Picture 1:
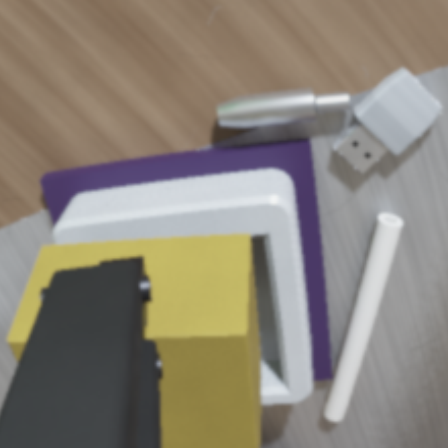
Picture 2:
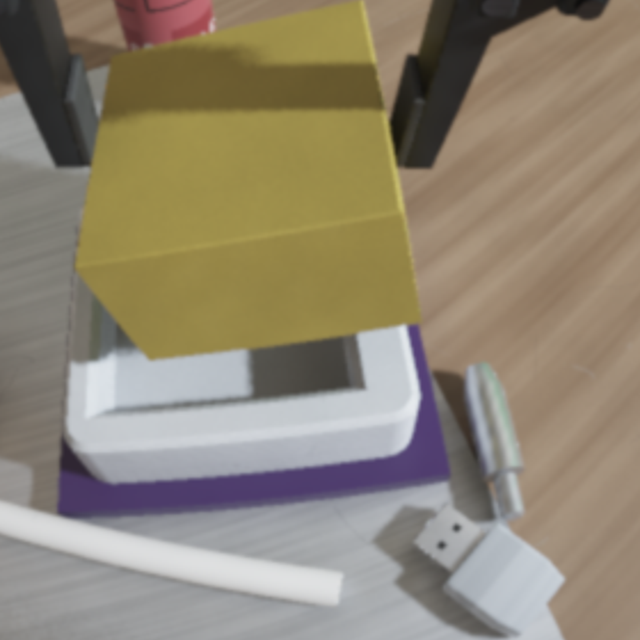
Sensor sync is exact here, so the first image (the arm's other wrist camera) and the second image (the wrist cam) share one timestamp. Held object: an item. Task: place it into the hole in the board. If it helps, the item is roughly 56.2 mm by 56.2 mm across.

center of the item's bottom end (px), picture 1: [160, 314]
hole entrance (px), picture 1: [186, 326]
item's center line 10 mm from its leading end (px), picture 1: [155, 339]
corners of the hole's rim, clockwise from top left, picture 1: [79, 259], [263, 239], [283, 389], [123, 398]
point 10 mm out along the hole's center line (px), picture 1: [182, 345]
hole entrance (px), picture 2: [217, 290]
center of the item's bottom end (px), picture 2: [278, 233]
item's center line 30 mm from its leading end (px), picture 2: [240, 142]
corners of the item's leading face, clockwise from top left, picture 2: [166, 161], [387, 118], [422, 323], [150, 362]
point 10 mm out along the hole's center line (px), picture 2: [211, 265]
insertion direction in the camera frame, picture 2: [0.12, 0.68, 0.72]
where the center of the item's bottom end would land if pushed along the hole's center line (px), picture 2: [282, 272]
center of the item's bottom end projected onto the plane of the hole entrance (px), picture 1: [167, 286]
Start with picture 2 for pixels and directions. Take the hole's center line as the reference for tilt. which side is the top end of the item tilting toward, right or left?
left
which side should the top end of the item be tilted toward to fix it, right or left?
right
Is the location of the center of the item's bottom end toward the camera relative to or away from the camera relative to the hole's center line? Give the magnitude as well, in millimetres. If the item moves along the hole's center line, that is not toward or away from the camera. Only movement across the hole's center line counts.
away, 2 mm
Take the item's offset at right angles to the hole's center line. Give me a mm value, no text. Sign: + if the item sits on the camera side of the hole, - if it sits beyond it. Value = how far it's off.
-2
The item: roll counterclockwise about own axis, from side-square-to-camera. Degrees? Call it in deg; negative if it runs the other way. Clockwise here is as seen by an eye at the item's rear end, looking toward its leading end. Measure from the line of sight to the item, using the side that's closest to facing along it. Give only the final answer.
-16
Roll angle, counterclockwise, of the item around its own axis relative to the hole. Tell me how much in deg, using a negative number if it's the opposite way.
-4
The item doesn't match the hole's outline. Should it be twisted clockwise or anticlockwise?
anticlockwise
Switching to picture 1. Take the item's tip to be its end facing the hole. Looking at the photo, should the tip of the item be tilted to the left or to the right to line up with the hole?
To the right.
